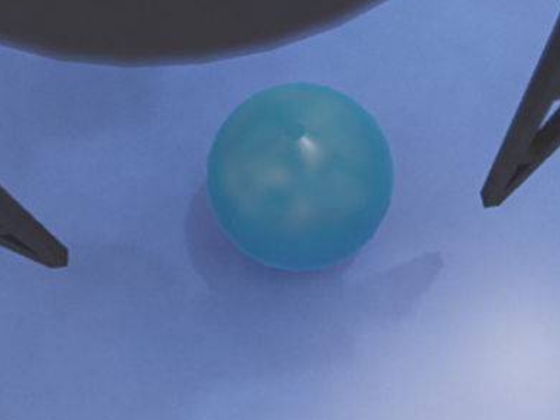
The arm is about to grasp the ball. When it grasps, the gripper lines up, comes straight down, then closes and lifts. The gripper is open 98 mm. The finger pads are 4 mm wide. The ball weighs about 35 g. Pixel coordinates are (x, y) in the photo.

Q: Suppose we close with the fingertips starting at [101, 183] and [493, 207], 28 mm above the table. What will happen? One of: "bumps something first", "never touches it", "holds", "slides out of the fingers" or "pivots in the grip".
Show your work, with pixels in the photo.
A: Way in: clear.
The fingers overlap it by 20 mm from their tips.
Width at the pads: 45 mm
Once gripped, the pads press on it about 15° from head-on.
Weight: about 35 g
Center of mass: [300, 175], 7 mm horizontally from the middle of where it's gripped
The pads can hold that.
Answer: holds
